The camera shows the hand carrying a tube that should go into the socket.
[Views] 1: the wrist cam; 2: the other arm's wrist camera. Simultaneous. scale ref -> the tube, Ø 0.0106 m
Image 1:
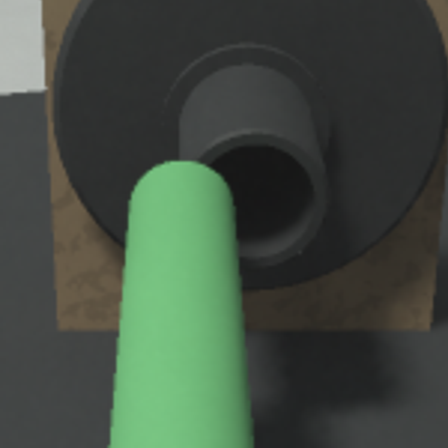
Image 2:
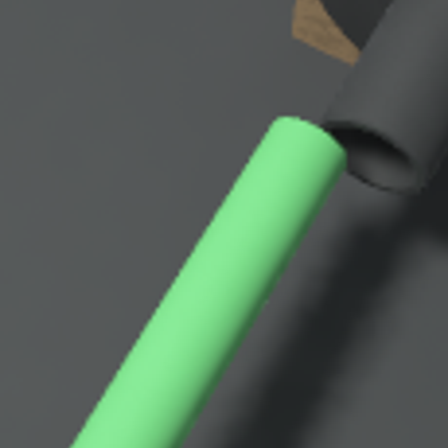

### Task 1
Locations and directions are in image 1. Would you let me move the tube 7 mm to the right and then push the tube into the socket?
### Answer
Yes. It's already straight, so go ahead.

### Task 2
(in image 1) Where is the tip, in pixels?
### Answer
[181, 210]

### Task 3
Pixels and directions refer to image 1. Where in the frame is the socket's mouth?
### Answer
[254, 202]

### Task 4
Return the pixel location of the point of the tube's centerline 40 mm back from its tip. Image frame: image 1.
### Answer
[181, 412]

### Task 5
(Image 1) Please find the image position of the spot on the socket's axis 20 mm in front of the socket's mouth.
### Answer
[264, 287]

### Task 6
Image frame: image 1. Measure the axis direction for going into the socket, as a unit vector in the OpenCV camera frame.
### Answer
[0.00, -0.51, 0.86]

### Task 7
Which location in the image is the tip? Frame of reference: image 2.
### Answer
[309, 144]

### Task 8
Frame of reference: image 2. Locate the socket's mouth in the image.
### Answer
[370, 157]

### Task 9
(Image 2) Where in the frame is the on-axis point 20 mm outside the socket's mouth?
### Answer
[294, 288]

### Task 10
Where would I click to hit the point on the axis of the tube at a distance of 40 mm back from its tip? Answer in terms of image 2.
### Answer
[145, 415]

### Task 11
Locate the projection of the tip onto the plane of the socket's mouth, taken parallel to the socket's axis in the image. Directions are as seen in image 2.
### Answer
[317, 131]

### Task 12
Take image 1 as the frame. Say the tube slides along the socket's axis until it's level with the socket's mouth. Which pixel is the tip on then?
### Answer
[181, 202]

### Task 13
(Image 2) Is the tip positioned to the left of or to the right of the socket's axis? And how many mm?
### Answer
Left, 7 mm

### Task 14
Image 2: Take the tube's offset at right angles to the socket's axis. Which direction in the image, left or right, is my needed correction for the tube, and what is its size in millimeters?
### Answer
Right, 7 mm
